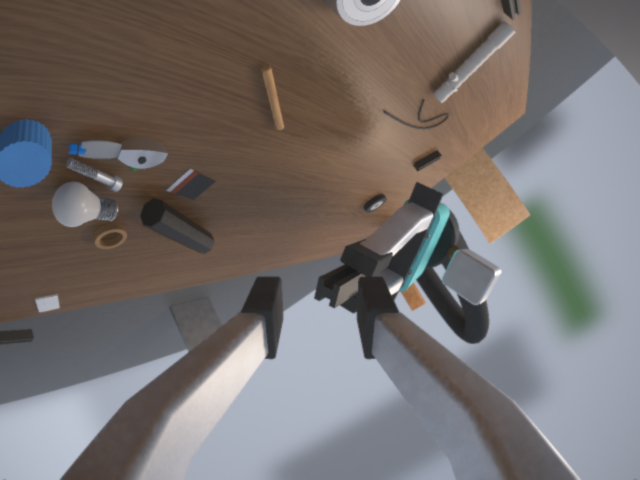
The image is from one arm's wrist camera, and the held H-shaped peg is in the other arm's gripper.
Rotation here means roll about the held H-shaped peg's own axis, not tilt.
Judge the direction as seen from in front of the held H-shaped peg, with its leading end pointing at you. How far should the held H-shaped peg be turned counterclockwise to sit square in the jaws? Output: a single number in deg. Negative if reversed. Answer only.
-7.5
